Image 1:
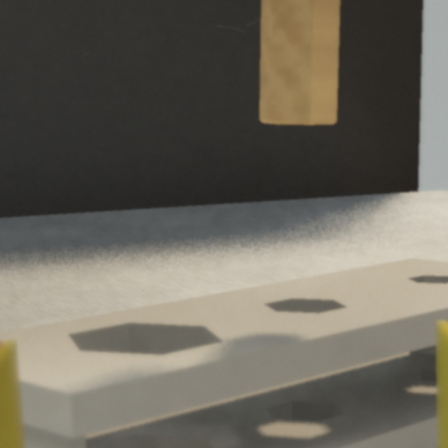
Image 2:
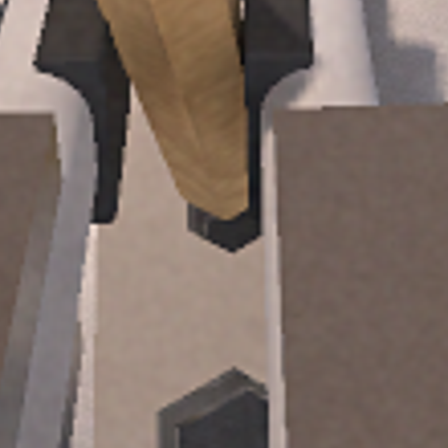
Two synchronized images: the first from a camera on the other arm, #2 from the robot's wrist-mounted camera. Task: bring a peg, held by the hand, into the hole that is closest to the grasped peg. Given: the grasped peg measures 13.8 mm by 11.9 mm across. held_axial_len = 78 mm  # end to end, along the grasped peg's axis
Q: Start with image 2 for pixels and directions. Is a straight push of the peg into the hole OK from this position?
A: Not yet. Move the peg 0.0007 m to the left and 0.0052 m away from the viewer. Then push it straight in.
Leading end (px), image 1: [297, 123]
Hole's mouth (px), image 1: [305, 305]
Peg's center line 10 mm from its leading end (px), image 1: [299, 64]
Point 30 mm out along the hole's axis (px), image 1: [305, 141]
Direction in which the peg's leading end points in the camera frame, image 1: [-0.01, 0.97, 0.24]
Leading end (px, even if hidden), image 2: [225, 172]
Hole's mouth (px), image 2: [231, 205]
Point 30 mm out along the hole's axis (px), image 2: [211, 147]
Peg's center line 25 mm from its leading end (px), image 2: [204, 106]
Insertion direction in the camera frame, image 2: [0.06, 0.48, 0.87]
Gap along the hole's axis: 0.0335 m
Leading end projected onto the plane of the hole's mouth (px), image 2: [246, 233]
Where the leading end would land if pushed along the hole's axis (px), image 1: [297, 310]
